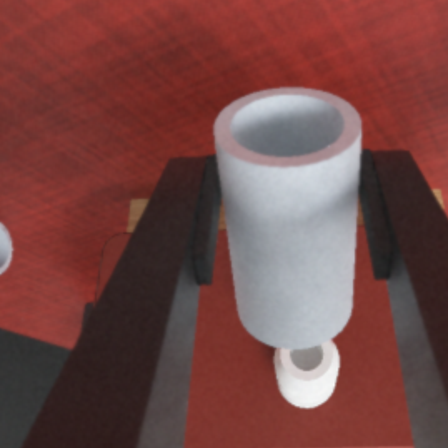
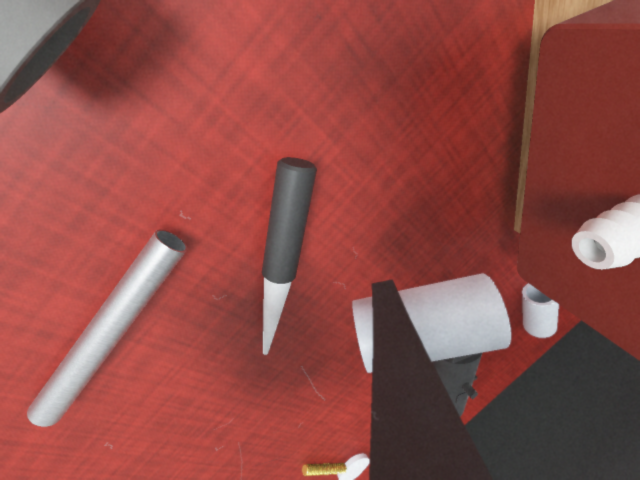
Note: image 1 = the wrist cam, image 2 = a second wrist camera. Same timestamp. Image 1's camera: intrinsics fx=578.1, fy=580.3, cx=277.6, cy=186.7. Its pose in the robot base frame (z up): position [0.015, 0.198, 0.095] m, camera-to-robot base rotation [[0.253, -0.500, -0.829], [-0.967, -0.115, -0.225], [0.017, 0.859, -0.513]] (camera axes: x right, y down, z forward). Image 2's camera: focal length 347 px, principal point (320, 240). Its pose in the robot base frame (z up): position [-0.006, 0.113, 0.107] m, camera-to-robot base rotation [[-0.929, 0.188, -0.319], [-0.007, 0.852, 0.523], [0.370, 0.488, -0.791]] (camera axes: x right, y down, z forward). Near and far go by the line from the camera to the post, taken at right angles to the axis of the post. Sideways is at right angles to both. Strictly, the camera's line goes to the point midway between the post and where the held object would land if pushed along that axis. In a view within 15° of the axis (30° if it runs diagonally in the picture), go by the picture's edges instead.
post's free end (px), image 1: (306, 353)
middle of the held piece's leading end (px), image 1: (294, 302)
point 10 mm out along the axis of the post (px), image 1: (307, 339)
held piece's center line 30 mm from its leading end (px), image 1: (288, 147)
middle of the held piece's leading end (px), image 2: (494, 309)
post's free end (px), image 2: (591, 250)
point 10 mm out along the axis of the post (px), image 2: (561, 267)
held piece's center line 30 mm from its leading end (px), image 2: (374, 332)
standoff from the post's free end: 30.6 mm
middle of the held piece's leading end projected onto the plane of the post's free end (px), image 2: (589, 256)
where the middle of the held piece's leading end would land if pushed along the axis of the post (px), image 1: (296, 353)
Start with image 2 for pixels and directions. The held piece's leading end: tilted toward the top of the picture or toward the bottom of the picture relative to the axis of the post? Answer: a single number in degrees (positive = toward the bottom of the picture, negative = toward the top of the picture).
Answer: 18
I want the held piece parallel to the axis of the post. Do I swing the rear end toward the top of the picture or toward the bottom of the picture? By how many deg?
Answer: down, 18°
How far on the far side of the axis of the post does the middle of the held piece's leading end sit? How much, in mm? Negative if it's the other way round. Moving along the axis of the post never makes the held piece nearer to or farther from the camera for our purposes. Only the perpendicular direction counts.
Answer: 1.9
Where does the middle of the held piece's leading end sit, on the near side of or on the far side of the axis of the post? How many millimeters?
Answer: far side, 1.9 mm
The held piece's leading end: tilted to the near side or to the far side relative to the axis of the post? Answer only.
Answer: near side
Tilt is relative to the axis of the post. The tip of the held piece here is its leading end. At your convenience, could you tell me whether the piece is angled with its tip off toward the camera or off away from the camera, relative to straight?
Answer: Toward
